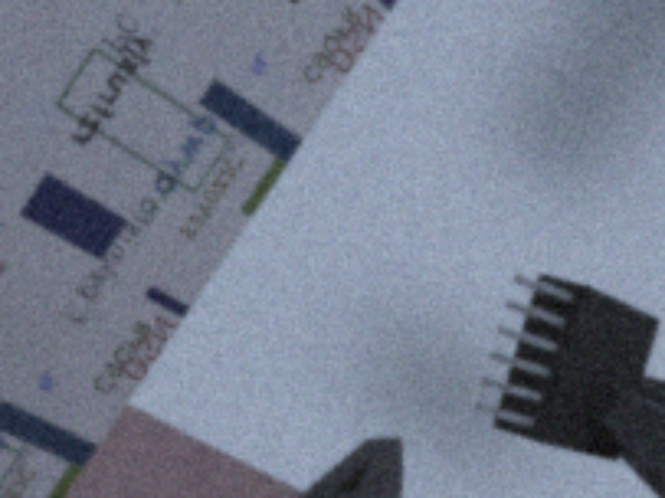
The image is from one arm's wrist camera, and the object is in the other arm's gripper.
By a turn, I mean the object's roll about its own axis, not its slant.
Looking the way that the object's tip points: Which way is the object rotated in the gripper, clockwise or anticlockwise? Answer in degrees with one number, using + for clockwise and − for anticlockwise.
16
